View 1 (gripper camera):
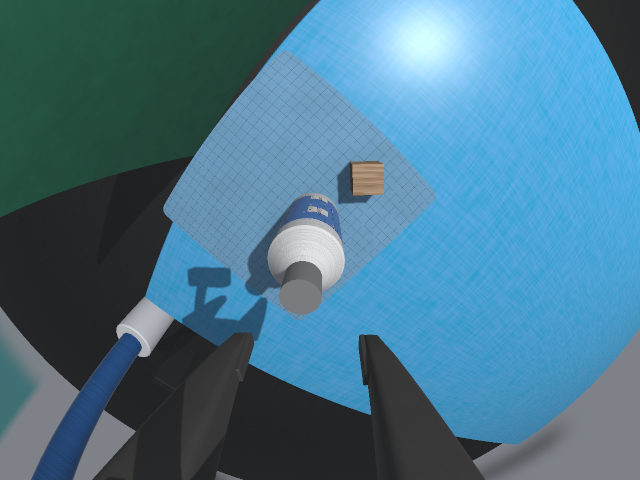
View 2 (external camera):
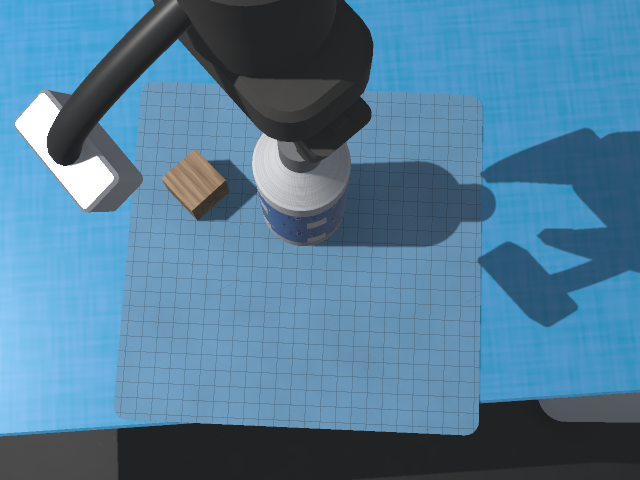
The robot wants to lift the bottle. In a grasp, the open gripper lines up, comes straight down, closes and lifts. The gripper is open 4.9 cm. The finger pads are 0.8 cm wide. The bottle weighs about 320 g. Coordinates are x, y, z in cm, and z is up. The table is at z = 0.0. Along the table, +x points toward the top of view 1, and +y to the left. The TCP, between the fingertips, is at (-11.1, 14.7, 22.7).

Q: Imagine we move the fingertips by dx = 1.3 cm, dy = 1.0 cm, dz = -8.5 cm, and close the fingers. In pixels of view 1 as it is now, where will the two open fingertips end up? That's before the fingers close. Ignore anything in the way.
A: (266, 242) and (333, 241)

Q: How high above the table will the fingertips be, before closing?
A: 14.1 cm

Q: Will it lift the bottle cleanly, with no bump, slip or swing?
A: No

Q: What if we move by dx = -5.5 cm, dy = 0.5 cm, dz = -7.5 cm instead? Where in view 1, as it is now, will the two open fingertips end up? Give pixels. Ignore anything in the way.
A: (278, 324) and (338, 324)

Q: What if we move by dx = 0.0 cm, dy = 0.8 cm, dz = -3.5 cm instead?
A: (254, 296) and (339, 297)

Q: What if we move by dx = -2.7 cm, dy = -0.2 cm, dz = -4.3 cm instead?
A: (277, 324) and (352, 324)

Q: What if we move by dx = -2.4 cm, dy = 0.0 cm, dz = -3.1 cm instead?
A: (270, 332) and (350, 333)
